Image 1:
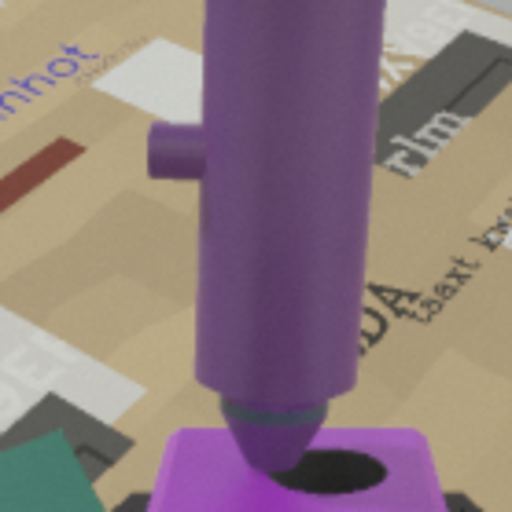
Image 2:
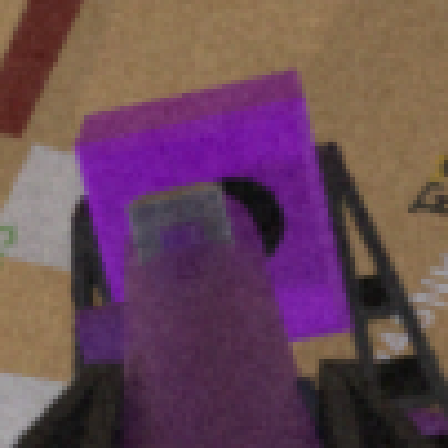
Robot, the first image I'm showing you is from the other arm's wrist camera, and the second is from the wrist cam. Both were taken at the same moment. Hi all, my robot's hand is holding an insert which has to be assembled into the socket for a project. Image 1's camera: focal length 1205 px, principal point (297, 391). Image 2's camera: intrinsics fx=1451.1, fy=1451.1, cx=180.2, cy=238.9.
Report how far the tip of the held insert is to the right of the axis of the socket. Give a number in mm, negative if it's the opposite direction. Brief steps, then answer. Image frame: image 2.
Tip at (189, 229), socket at (236, 224)
Gap along the axis ≈ 0.5 mm
Pushed straight in, it lands at (189, 227)
Its miss has a component of 46.1 px to the left
Scale that way ≈ 9.53 px/mm
Offset = 46.1 / 9.53 = 4.8 mm
=> -4.8

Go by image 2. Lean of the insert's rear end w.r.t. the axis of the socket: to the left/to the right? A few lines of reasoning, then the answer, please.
Tip at (189, 229)
50 mm back along its center line: (217, 436)
If it were straight, that would be at (178, 435)
The difference has a component of 39.5 px to the right
At about 13.91 px/mm, that's 39.5 / 13.91 = 2.8 mm
Its rear end leans asin(2.8 / 50) = 3° that way, so its tip points to the left
=> Right

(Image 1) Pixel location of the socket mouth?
(327, 470)

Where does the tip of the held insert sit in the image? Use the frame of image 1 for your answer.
(271, 461)

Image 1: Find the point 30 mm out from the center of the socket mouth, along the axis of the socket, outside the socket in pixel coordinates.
(330, 115)

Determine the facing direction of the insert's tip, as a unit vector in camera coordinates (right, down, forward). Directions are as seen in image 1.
[-0.06, 0.94, 0.34]

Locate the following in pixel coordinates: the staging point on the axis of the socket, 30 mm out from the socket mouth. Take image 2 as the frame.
(240, 327)

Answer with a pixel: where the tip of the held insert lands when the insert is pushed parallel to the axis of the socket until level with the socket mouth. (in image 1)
(271, 467)

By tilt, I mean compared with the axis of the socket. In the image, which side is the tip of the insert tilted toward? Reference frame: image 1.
Left

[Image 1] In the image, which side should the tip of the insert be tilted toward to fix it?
Right
